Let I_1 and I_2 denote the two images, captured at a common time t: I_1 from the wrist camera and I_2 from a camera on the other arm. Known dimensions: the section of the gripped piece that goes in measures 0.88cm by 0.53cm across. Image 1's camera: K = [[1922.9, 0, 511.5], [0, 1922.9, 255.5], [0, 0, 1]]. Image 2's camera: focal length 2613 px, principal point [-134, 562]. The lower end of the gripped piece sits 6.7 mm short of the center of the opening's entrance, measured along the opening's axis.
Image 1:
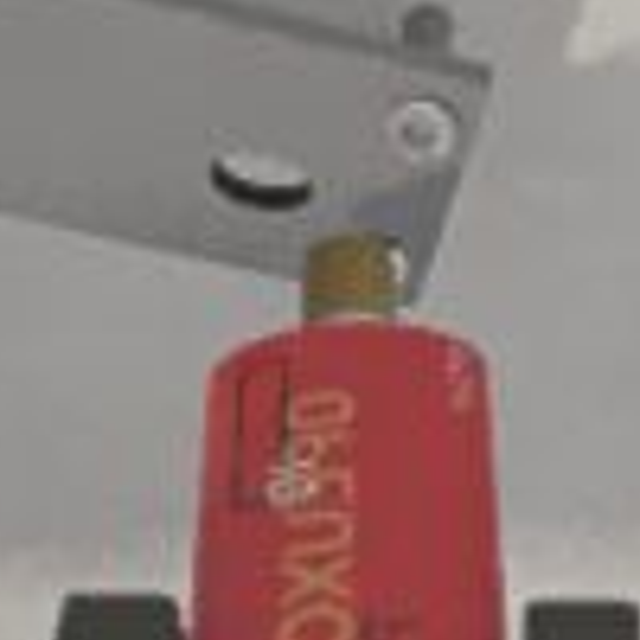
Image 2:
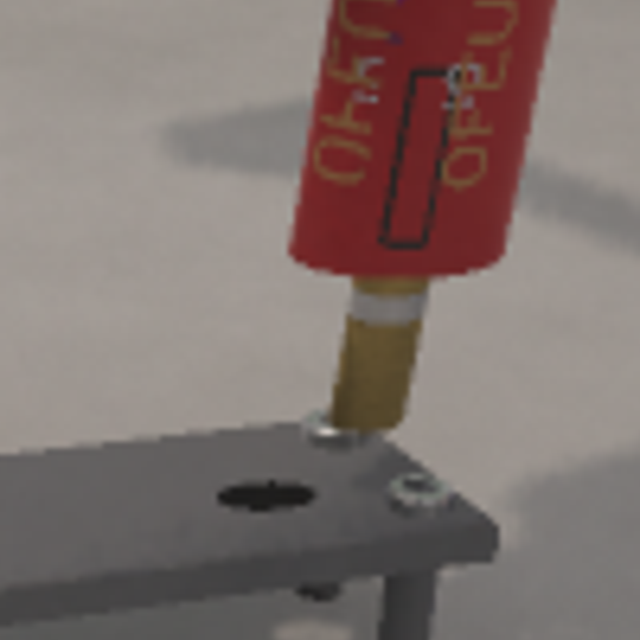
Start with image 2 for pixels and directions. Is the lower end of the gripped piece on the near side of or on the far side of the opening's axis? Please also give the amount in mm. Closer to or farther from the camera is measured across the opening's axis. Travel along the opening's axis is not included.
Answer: 3.9 mm to the far side
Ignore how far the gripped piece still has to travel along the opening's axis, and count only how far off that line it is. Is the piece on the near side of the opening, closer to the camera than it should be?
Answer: No
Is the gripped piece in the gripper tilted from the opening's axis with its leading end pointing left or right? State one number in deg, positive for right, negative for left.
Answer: -4
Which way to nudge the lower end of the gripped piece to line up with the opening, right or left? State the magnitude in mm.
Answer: 8.5 mm left
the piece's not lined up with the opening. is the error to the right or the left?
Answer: to the right
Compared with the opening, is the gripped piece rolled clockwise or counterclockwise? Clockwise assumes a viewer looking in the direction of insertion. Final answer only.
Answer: Counterclockwise
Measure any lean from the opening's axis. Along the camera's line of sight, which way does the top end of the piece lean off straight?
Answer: Away from the camera
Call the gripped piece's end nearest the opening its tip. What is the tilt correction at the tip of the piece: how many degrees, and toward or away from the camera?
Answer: 2° away from the camera
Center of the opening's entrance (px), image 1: [260, 182]
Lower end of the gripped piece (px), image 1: [348, 254]
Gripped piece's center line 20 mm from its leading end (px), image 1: [348, 407]
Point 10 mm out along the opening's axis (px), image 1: [248, 248]
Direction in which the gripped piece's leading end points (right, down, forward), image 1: [-0.06, -0.66, 0.75]
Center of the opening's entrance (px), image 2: [266, 495]
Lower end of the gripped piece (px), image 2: [365, 422]
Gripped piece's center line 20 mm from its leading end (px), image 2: [404, 218]
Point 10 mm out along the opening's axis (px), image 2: [275, 397]
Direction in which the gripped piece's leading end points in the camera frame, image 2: [-0.10, 0.91, 0.41]
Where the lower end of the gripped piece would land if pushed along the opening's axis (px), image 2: [358, 488]
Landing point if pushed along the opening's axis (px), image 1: [353, 210]
